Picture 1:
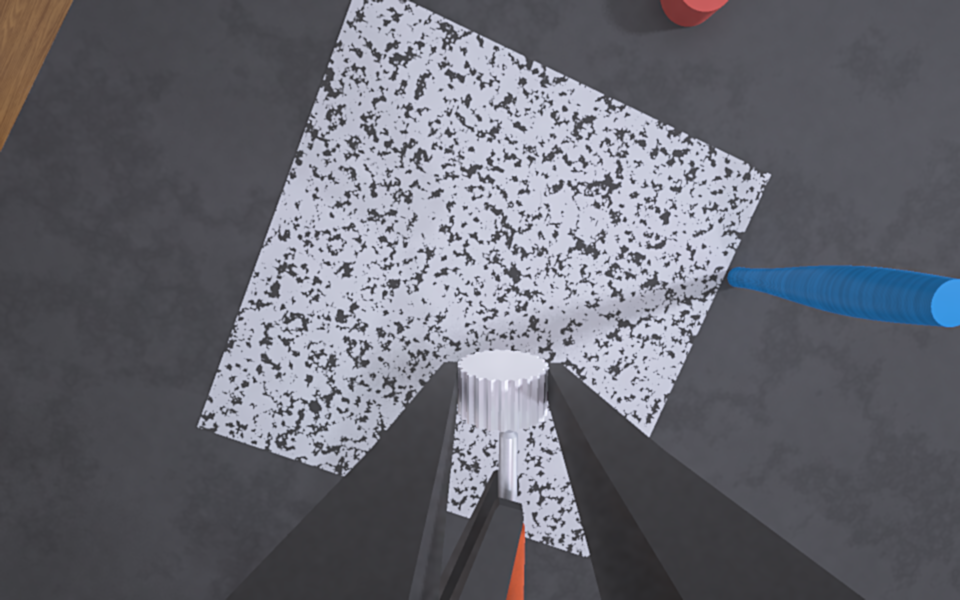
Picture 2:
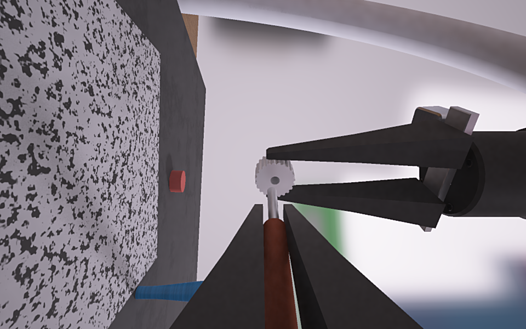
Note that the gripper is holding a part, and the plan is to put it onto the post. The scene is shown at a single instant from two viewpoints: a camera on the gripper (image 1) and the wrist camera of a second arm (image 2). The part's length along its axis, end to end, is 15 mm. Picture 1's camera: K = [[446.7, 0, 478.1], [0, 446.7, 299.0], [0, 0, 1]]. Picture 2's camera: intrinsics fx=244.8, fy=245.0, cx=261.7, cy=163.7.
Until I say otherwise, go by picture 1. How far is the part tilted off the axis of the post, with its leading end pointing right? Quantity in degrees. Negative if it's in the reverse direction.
0
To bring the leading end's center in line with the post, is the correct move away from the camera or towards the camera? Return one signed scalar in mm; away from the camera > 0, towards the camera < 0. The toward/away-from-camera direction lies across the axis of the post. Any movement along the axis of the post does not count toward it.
+2.5
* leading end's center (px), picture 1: (502, 410)
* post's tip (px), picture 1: (508, 430)
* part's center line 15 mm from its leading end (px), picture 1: (502, 364)
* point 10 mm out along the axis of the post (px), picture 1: (508, 401)
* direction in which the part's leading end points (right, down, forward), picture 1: [0.00, 0.98, 0.21]
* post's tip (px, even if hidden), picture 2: (271, 189)
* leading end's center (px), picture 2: (275, 180)
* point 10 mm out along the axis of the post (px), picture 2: (271, 181)
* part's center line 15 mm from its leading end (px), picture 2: (274, 170)
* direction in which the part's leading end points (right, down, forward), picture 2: [0.00, 0.46, -0.89]
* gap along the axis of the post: 8.1 mm
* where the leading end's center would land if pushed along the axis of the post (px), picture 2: (275, 187)
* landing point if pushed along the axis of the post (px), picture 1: (501, 434)
